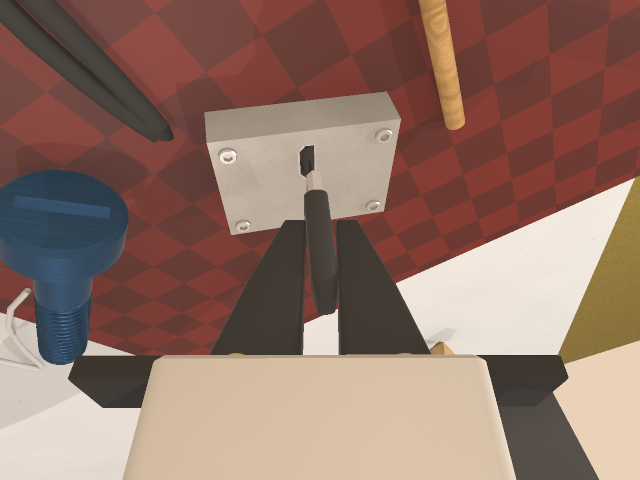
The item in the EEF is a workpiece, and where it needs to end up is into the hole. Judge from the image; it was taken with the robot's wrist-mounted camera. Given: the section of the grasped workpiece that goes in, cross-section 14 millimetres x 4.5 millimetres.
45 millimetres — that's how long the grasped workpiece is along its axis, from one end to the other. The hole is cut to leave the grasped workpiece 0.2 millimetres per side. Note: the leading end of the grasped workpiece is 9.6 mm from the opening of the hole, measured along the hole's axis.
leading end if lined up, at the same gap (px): [312, 181]
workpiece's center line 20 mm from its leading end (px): [318, 233]
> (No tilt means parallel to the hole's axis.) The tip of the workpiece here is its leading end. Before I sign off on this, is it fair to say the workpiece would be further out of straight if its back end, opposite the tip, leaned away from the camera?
Yes
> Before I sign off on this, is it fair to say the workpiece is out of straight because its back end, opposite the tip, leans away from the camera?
Yes
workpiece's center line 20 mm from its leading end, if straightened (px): [325, 229]
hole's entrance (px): [307, 162]
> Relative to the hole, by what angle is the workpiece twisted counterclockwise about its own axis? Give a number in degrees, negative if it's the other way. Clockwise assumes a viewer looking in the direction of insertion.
0
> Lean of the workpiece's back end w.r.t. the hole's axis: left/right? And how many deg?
left, 7 deg
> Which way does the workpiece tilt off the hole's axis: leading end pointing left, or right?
right
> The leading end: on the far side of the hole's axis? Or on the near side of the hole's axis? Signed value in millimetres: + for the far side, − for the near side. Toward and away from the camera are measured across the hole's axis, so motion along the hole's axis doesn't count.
1.2
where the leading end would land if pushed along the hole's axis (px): [307, 164]
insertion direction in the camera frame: [-0.22, -0.78, 0.58]
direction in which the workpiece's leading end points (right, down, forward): [-0.11, -0.85, 0.52]
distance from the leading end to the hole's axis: 1.2 mm
